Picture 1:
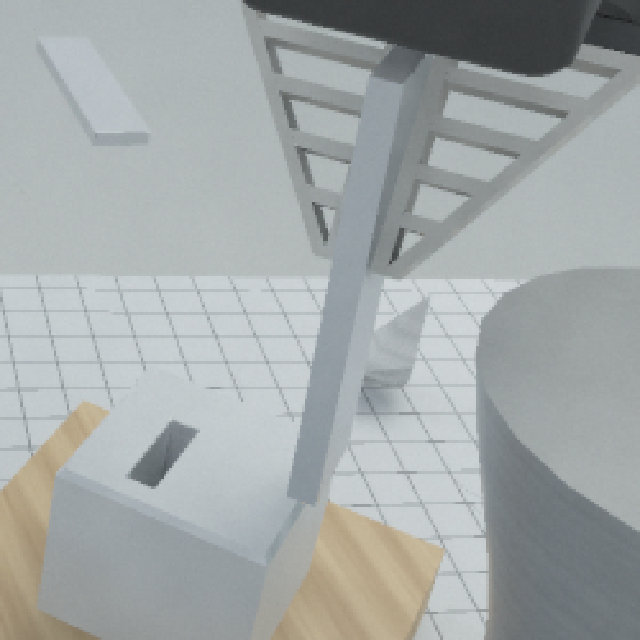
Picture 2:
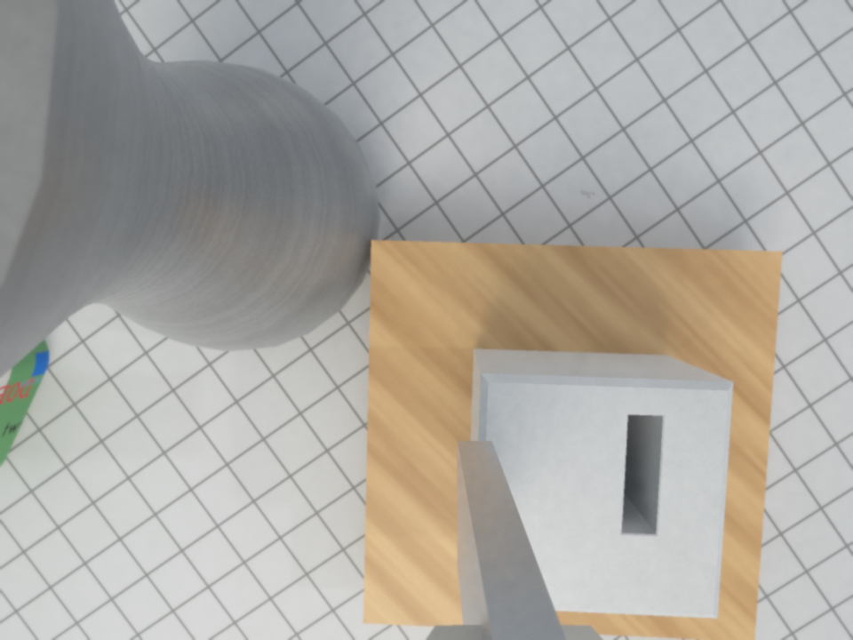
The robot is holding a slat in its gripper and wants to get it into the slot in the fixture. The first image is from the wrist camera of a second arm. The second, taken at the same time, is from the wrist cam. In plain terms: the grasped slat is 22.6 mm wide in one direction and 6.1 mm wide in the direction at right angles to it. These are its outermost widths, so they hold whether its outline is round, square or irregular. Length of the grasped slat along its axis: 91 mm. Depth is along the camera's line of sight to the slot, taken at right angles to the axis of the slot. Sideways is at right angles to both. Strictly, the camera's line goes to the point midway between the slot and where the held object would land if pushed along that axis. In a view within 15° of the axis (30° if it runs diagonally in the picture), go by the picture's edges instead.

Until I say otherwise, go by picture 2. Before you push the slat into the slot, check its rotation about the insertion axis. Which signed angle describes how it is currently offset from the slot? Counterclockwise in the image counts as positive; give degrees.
+2°
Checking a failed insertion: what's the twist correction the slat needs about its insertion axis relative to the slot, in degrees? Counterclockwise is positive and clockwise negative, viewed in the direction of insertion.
-2°
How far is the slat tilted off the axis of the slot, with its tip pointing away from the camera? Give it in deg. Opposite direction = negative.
-1
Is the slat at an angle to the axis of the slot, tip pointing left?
yes
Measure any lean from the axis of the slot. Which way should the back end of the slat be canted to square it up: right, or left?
It should be canted left.
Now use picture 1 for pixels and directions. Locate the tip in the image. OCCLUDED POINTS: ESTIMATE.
(318, 471)
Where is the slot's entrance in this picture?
(163, 452)
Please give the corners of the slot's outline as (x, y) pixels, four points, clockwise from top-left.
(172, 419), (199, 430), (154, 488), (126, 476)
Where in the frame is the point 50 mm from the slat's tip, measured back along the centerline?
(361, 261)
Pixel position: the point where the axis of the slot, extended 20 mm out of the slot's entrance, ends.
(177, 376)
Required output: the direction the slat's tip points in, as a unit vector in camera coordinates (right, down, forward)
[-0.09, 0.87, 0.49]
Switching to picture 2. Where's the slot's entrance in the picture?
(642, 475)
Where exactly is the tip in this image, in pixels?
(474, 502)
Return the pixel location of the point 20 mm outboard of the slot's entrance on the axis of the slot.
(679, 514)
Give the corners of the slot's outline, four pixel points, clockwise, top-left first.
(628, 414), (663, 416), (656, 535), (621, 533)
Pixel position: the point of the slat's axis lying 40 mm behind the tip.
(498, 623)
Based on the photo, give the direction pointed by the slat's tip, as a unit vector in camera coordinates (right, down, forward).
[0.00, -0.08, 1.00]
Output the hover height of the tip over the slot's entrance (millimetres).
8 mm
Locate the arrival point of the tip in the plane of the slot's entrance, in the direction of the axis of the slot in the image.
(472, 487)
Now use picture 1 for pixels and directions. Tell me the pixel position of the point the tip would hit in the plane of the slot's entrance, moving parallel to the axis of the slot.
(310, 501)
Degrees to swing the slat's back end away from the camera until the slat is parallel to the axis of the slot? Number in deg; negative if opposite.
-1
